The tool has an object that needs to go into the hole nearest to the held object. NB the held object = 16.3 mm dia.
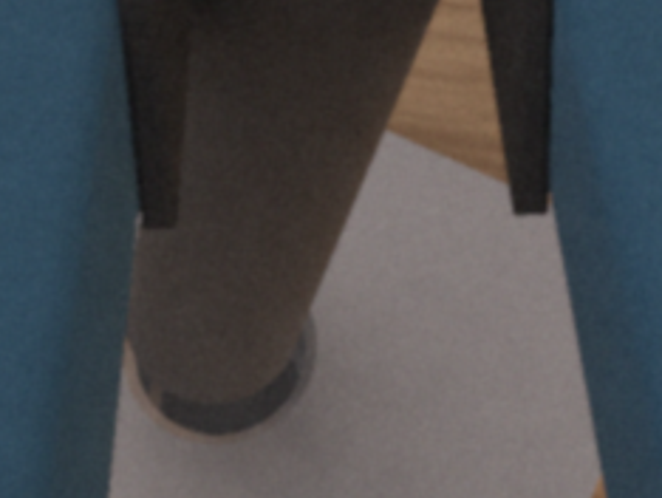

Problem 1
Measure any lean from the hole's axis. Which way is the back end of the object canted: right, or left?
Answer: It's canted right.
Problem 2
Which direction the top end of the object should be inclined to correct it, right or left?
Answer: It should be inclined to the left.
